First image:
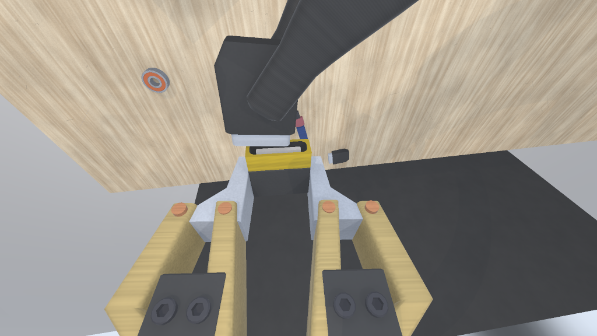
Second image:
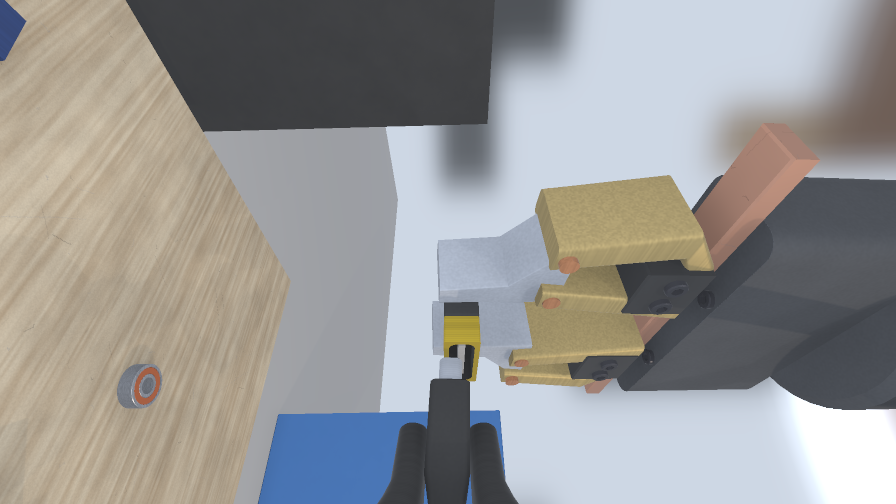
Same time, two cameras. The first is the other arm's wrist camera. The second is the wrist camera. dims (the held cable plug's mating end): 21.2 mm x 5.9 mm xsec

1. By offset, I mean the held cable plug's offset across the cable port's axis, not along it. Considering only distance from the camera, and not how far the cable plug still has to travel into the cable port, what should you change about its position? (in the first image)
Move it closer to the camera

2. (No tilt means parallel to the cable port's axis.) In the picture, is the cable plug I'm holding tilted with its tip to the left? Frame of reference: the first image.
Yes

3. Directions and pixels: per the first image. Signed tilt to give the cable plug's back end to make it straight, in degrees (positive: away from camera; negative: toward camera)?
-2°

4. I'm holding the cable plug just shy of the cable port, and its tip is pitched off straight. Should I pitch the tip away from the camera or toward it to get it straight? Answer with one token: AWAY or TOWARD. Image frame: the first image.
AWAY

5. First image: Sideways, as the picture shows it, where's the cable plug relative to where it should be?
Too far left

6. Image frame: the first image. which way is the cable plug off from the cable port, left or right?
left

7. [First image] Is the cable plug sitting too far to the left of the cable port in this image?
Yes
